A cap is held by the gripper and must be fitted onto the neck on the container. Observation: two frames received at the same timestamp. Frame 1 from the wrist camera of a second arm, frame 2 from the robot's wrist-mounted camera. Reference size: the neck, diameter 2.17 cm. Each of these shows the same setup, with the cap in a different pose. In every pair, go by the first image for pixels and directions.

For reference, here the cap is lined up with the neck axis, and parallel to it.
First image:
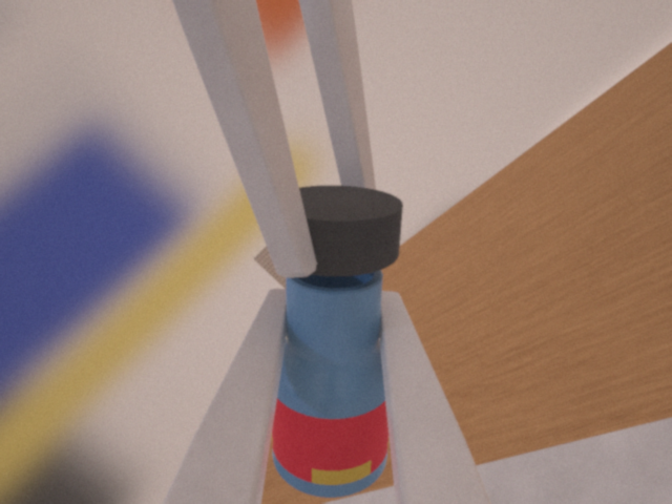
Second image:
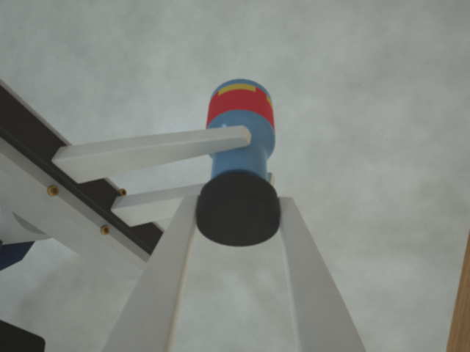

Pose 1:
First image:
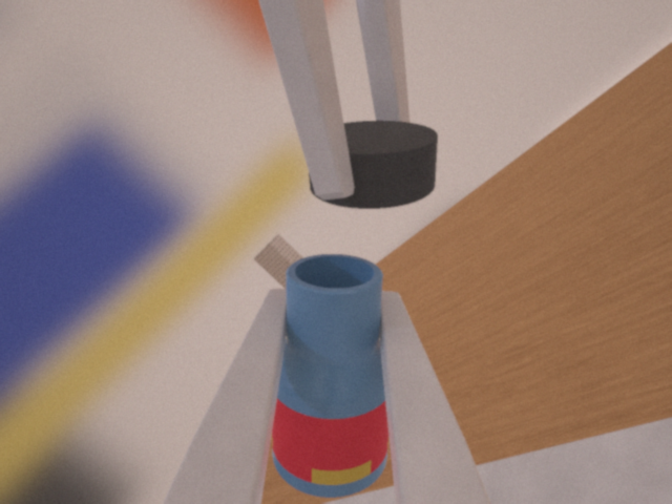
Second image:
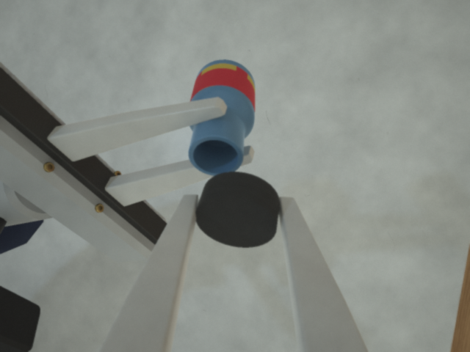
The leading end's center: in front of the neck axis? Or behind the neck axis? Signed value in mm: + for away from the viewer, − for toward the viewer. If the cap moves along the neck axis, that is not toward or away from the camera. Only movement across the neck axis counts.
8.2
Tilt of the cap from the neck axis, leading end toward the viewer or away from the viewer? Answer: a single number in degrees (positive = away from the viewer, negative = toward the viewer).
7
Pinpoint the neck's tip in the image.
[334, 271]

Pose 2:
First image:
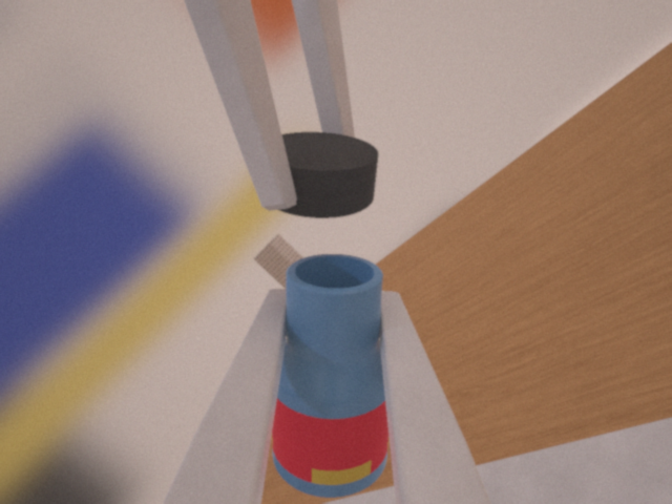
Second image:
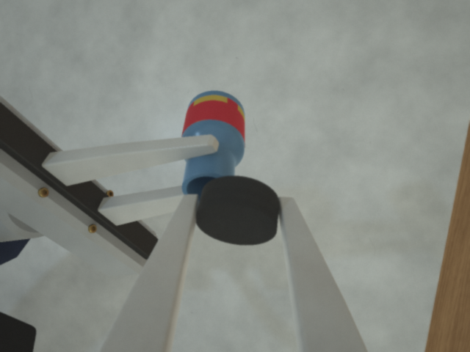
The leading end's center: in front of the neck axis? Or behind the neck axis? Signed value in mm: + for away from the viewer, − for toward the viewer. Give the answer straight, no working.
17.1
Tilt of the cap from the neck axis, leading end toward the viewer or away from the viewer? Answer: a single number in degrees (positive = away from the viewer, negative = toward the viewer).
9
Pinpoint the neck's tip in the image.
[334, 271]

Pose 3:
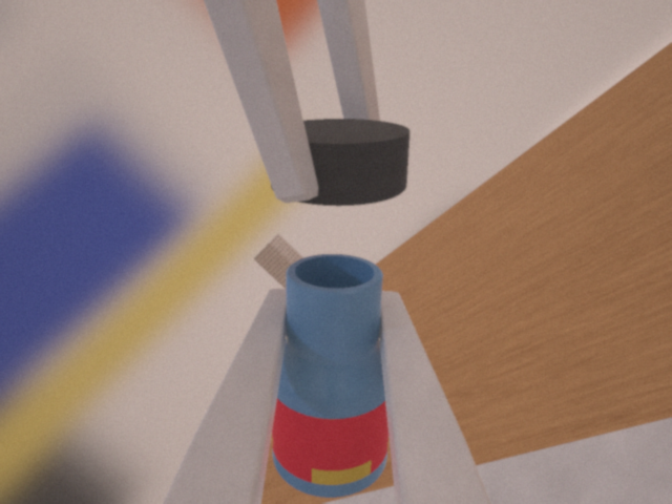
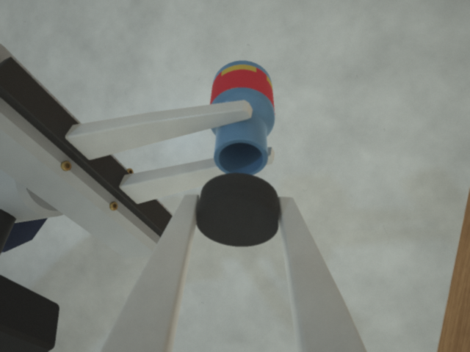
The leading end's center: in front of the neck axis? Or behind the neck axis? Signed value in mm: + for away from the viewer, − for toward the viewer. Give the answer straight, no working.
-0.5
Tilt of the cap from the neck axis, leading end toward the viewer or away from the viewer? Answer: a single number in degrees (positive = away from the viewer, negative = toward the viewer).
3
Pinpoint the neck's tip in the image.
[334, 271]
